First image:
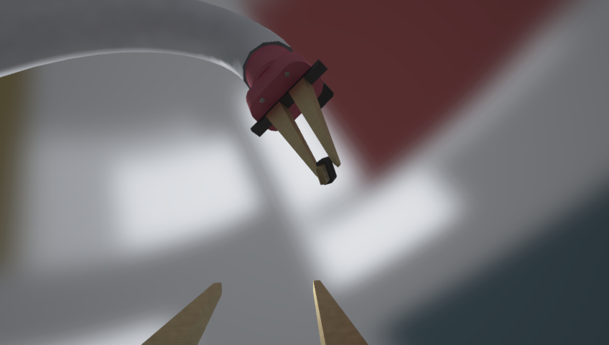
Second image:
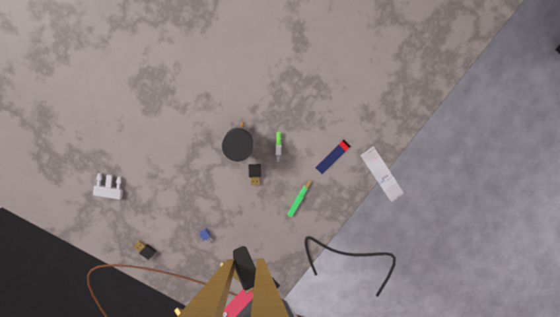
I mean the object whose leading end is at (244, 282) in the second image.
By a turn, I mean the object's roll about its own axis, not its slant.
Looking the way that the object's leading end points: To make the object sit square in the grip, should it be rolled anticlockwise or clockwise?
Clockwise
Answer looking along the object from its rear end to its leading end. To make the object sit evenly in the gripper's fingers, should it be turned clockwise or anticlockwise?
Clockwise
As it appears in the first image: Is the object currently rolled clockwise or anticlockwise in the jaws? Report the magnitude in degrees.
Clockwise, 24°
